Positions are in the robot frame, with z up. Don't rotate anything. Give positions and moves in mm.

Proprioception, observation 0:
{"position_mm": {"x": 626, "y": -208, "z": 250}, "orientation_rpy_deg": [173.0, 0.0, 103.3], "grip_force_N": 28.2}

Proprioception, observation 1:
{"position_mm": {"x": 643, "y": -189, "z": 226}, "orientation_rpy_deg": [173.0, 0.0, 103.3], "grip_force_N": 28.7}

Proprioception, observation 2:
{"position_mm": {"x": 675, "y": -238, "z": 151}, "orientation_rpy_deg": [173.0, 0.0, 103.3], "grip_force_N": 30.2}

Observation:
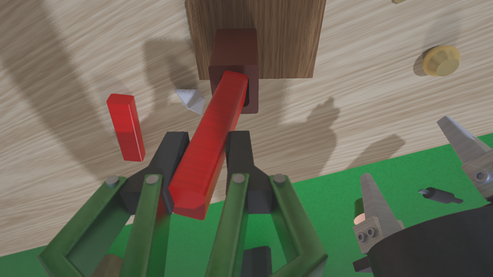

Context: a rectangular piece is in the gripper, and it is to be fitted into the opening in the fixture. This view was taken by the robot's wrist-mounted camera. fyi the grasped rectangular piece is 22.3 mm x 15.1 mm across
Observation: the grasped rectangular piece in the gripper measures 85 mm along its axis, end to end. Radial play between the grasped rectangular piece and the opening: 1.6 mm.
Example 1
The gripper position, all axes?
{"x": 675, "y": -238, "z": 151}
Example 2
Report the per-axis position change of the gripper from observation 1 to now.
{"x": 32, "y": -49, "z": -75}
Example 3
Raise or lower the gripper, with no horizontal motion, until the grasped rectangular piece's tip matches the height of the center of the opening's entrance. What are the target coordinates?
{"x": 675, "y": -238, "z": 149}
